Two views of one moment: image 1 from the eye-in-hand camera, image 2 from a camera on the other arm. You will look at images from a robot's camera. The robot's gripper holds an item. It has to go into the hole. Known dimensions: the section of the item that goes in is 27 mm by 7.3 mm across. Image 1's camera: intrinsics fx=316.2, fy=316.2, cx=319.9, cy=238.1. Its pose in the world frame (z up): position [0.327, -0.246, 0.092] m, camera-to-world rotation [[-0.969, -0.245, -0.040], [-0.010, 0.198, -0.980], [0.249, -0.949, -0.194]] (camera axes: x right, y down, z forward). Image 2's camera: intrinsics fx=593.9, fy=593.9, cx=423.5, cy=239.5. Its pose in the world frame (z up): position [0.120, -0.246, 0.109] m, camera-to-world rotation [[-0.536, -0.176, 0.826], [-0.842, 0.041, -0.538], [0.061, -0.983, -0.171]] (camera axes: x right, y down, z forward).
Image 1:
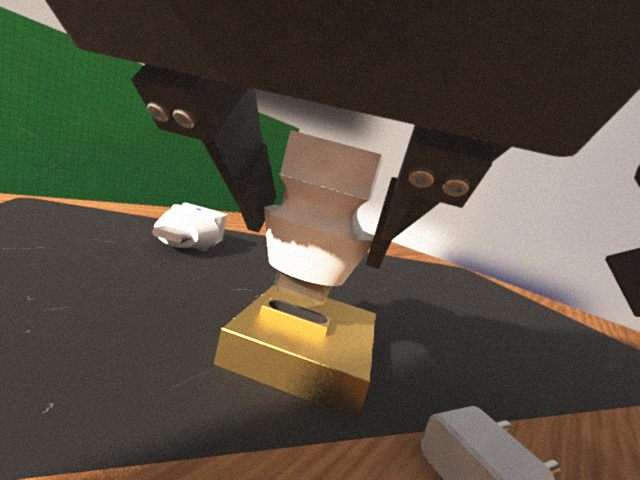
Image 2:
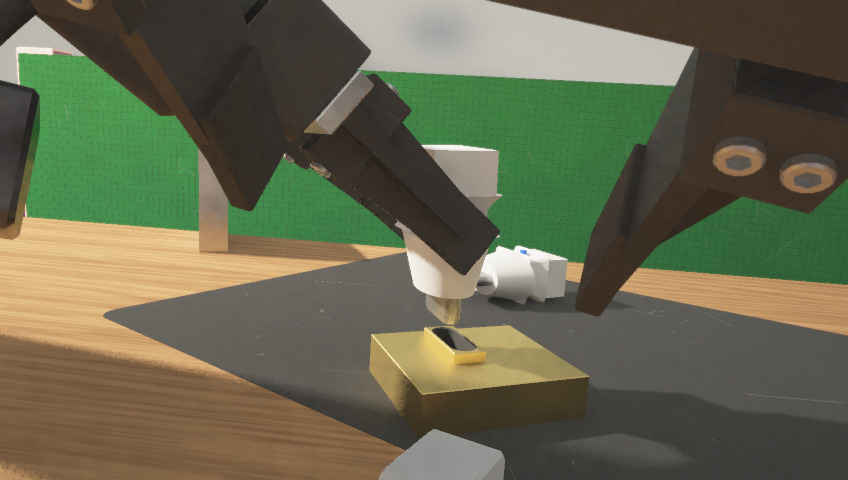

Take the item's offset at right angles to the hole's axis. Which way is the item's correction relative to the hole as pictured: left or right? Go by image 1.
Right
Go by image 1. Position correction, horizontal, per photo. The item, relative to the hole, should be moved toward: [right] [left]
Right
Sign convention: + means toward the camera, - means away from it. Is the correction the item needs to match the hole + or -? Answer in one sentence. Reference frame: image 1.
The correction is -.
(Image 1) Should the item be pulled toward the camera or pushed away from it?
pushed
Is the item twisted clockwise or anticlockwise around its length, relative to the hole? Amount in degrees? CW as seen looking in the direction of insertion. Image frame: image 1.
0°
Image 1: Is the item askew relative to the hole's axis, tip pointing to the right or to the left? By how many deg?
Left, 1°
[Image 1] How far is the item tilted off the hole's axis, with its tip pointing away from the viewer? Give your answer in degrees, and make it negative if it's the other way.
3
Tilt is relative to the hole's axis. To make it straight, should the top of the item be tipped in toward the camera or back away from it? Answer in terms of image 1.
It should be tipped 3 degrees back away from the camera.
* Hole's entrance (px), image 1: (298, 311)
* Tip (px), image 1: (299, 295)
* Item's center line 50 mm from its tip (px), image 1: (326, 195)
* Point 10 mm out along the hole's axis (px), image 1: (302, 293)
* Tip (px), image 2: (442, 315)
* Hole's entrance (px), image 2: (453, 338)
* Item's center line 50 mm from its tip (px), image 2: (446, 201)
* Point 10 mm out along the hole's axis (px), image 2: (455, 316)
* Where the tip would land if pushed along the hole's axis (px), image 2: (440, 339)
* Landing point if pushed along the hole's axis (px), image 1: (294, 315)
